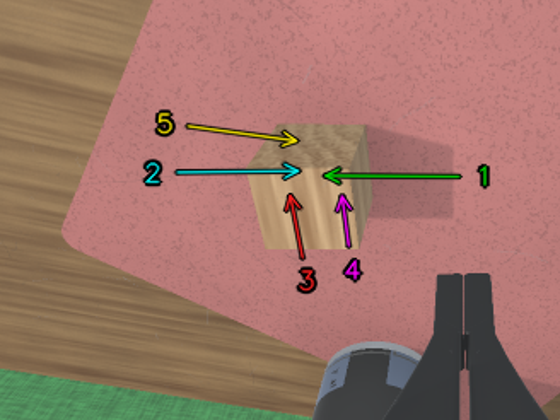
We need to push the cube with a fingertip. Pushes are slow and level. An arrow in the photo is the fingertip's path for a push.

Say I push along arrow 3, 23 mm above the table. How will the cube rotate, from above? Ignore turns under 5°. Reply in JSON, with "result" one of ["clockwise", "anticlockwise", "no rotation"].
{"result": "clockwise"}
